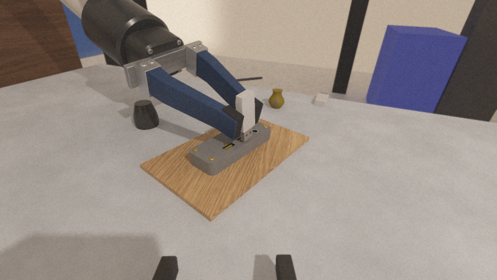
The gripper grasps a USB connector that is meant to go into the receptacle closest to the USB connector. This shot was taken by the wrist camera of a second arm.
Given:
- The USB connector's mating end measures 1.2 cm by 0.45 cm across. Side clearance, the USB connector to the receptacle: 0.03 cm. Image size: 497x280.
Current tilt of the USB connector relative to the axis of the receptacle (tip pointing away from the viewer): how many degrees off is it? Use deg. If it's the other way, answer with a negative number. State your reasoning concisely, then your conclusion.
Tip at (246, 137)
30 mm back along its center line: (245, 110)
If it were straight, that would be at (247, 108)
The difference has a component of 1.8 px toward the viewer
At about 0.46 px/mm, that's 1.8 / 0.46 = 3.9 mm
Its top leans asin(3.9 / 30) = 7° that way, so its tip points away from the viewer
Answer: 7

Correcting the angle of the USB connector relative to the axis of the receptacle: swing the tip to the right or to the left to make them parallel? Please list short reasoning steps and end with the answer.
Tip at (246, 137)
30 mm back along its center line: (245, 110)
If it were straight, that would be at (247, 108)
The difference has a component of 2.0 px to the left
At about 1.13 px/mm, that's 2.0 / 1.13 = 1.8 mm
Its top leans asin(1.8 / 30) = 3° that way, so its tip points to the right
Answer: left

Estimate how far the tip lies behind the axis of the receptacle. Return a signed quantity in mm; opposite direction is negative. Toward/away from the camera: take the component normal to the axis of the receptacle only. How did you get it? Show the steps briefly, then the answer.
Tip at (246, 137), receptacle at (242, 138)
Gap along the axis ≈ 3.7 mm
Pushed straight in, it lands at (246, 141)
Its miss has a component of 2.7 px toward the viewer
Scale that way ≈ 0.53 px/mm
Offset = 2.7 / 0.53 = 5.1 mm
Answer: -5.1

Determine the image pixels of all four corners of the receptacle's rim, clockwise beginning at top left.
(236, 139), (244, 135), (248, 136), (240, 141)

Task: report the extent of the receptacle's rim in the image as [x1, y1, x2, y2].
[236, 135, 248, 141]

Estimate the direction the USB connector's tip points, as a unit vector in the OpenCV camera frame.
[0.03, 0.78, 0.62]

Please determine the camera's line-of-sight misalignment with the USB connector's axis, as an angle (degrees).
52 deg
